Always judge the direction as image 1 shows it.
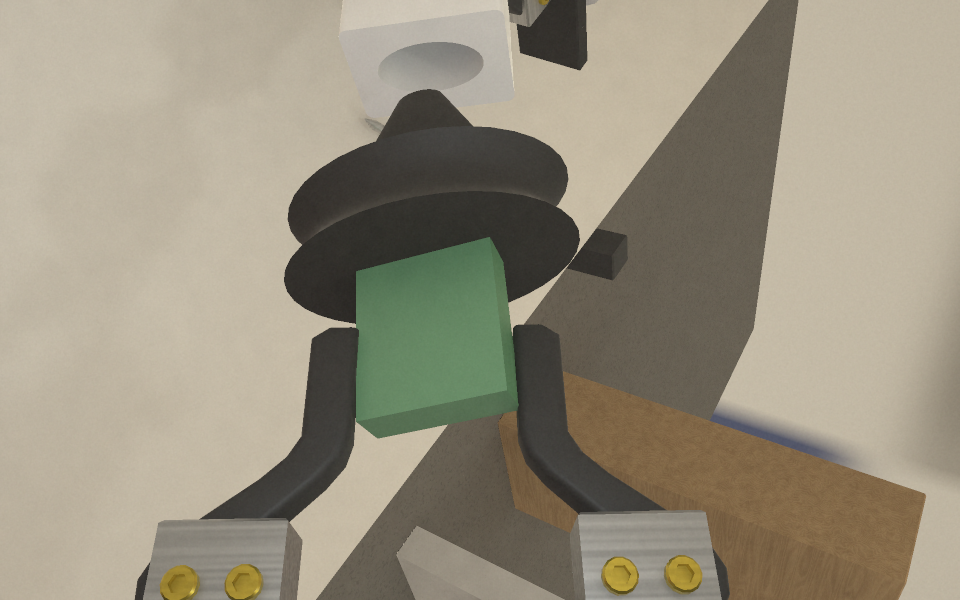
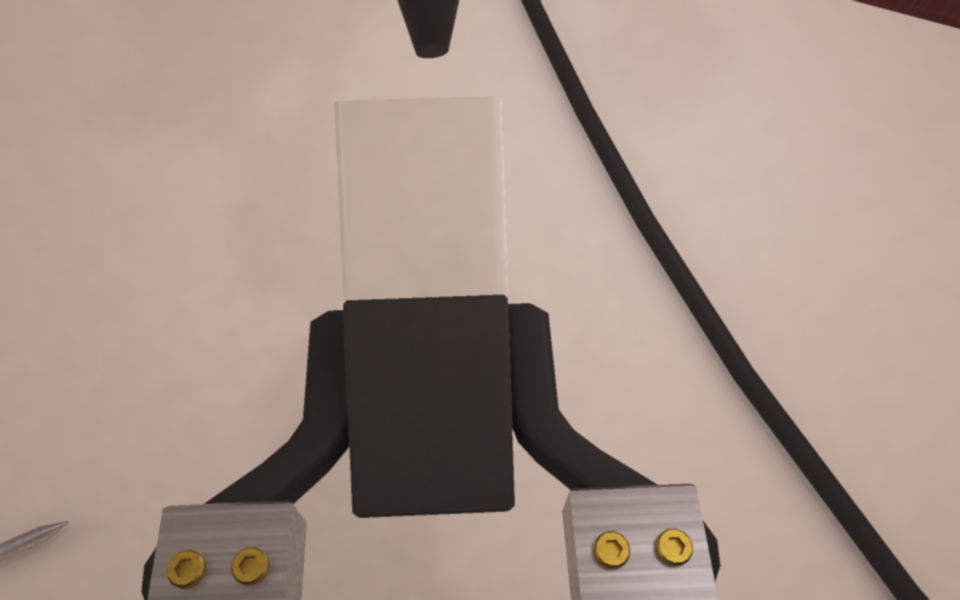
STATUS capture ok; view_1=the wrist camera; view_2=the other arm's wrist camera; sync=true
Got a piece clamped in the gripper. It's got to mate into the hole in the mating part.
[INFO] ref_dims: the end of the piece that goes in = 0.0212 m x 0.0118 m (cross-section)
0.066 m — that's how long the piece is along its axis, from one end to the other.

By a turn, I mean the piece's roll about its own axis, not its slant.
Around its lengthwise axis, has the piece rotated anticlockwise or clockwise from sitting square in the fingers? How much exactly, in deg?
18° anticlockwise
